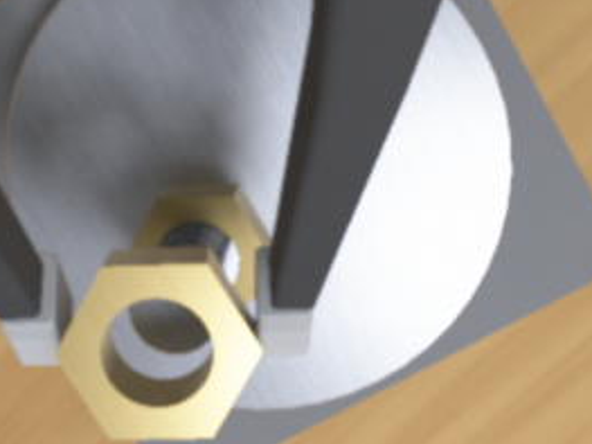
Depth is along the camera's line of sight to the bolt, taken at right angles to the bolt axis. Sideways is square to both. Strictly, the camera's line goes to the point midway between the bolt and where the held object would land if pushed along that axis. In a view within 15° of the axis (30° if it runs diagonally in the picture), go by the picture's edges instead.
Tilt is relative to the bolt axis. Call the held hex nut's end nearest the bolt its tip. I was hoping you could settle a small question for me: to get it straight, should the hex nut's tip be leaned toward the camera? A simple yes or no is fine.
Yes
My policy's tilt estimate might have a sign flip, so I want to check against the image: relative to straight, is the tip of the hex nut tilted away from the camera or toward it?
The tip is tilted away from the camera.
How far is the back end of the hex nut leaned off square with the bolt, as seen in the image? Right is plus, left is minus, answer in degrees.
3.1°
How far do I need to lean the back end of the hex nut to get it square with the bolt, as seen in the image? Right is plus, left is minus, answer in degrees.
-3.1°
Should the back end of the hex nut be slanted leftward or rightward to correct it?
It should be slanted leftward.
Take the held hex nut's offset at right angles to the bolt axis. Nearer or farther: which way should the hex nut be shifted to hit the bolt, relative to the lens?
Farther
